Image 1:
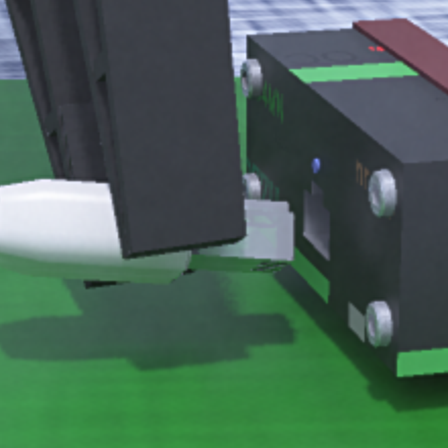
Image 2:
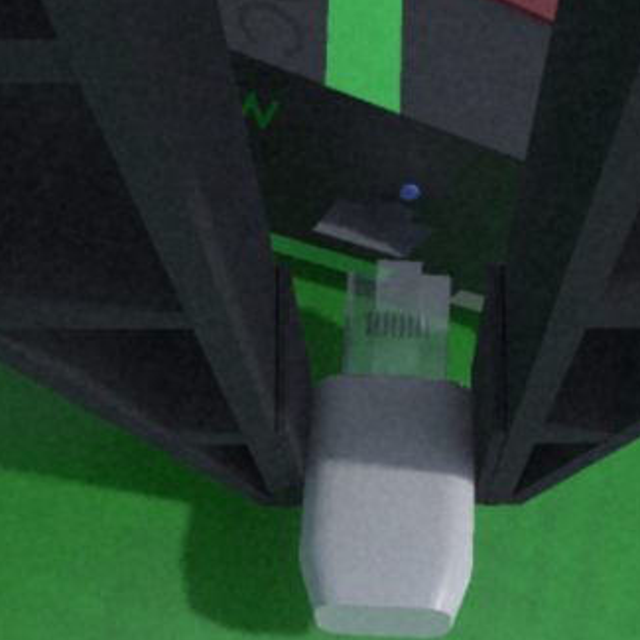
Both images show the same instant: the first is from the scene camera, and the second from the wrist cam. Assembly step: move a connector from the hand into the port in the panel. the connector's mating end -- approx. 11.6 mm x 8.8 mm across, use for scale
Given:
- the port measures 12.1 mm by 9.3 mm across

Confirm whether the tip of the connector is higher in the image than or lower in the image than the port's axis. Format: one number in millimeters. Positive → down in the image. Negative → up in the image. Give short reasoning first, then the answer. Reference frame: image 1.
Leading end at (284, 244), port at (316, 224)
Gap along the axis ≈ 5.9 mm
Pushed straight in, it lands at (325, 240)
Its miss has a component of 17.3 px down in the image
Scale that way ≈ 7.09 px/mm
Offset = 17.3 / 7.09 = 2.4 mm
=> 2.4
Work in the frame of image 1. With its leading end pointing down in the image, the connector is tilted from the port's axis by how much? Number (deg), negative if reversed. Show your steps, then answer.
Leading end at (284, 244)
30 mm back along its center line: (73, 231)
If it were straight, that would be at (76, 261)
The difference has a component of 30.9 px up in the image
At about 7.31 px/mm, that's 30.9 / 7.31 = 4.2 mm
Its tail end leans asin(4.2 / 30) = 8° that way, so its leading end points down in the image
=> 8
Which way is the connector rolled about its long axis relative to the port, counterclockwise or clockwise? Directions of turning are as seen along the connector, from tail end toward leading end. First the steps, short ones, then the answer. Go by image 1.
Across its leading end, its midline runs from (284, 275) to (285, 213)
Matched to the port, that would run from (280, 274) to (288, 214)
So it's rolled about 27° counterclockwise
=> Counterclockwise
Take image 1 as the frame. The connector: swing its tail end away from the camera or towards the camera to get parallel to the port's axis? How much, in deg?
Towards, 3°
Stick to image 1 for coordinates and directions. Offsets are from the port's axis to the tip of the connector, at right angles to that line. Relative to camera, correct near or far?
Far
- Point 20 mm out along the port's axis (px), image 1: (180, 235)
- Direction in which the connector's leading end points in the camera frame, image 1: [0.97, 0.04, 0.22]
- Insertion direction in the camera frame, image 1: [0.96, -0.11, 0.25]
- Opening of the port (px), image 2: (373, 229)
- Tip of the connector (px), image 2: (399, 291)
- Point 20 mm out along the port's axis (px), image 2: (369, 392)
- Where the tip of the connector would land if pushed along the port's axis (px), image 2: (400, 244)
